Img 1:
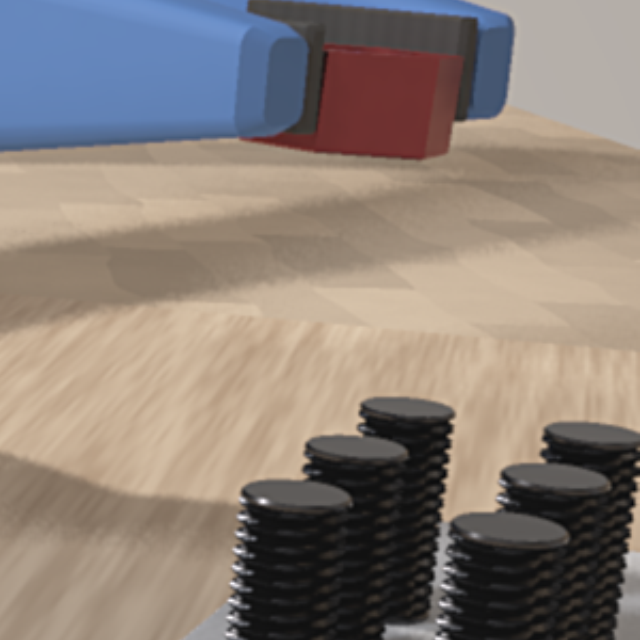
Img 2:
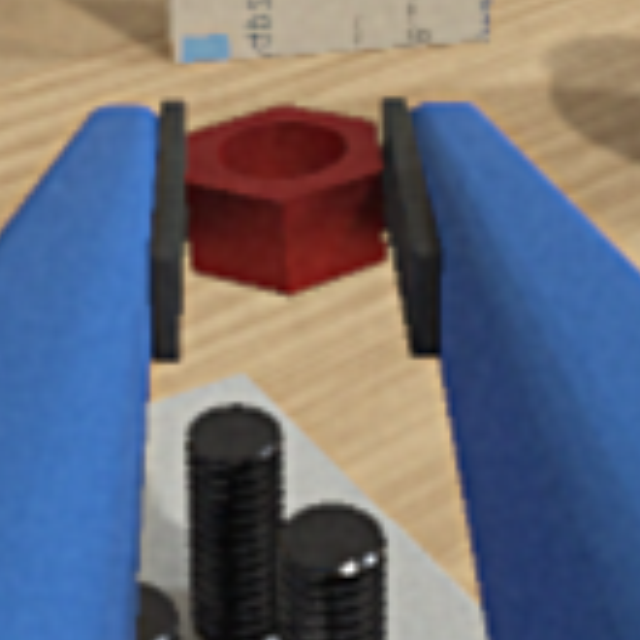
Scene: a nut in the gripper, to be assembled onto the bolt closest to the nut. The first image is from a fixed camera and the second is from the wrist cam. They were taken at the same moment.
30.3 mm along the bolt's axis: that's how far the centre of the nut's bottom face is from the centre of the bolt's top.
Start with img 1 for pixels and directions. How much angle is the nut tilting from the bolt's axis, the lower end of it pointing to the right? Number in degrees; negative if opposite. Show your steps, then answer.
Lower end at x=342, y=148
10 mm back along its center line: x=359, y=31
If it were straight, that would be at x=355, y=31
The difference has a component of 4.3 px to the right
At about 12.12 px/mm, that's 4.3 / 12.12 = 0.4 mm
Its back end leans asin(0.4 / 10) = 2° that way, so its lower end points to the left
Answer: -2
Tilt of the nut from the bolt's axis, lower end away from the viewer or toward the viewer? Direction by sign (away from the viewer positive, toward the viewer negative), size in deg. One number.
-2
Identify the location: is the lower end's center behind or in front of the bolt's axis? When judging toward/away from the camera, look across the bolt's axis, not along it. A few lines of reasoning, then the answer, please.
Img 1: lower end at x=342, y=148, bolt at x=295, y=492
Img 2: lower end at x=288, y=242, bolt at x=332, y=534
Let g be the gap along the axis, d the offset away from img 1's camera, and s the offset to the right in img 1
s ≈ 0.7 mm
In img 1 it looks 30.3 mm out along the axis: 0.97 g + 0.25 d = 30.3
In img 2 it looks -3.4 mm across the axis (right is positive): -0.7 d - 0.71 s = -3.4
Solving: g = 30.2 mm, d = 4.1 mm
Answer: behind
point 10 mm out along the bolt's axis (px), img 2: x=331, y=436
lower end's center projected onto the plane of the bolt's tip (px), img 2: x=293, y=552
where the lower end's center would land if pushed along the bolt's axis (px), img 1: x=305, y=481
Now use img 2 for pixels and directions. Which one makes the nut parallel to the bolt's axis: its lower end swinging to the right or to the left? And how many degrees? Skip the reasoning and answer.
left, 3°
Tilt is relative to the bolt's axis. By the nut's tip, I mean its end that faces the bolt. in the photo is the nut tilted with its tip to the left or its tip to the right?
right
